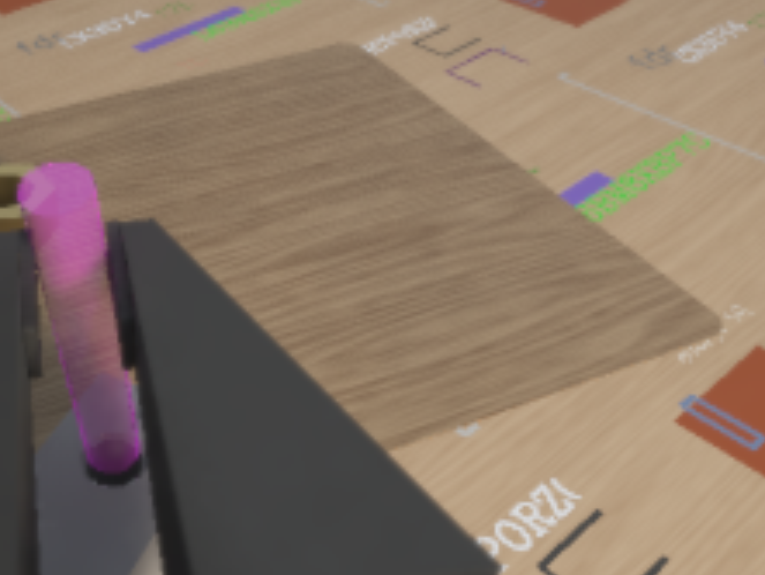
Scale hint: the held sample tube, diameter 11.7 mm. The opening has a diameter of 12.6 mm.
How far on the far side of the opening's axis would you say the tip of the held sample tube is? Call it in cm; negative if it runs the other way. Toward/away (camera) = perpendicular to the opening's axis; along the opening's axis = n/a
0.01
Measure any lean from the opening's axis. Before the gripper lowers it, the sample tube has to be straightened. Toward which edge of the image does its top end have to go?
Right
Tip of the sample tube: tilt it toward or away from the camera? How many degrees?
Toward, 8°
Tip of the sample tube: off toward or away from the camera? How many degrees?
Away, 8°
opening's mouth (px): (113,459)
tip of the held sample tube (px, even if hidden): (113,451)
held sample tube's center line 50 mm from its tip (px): (80,300)
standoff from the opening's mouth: 0.27 cm
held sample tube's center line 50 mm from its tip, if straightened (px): (103,270)
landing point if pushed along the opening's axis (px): (113,458)
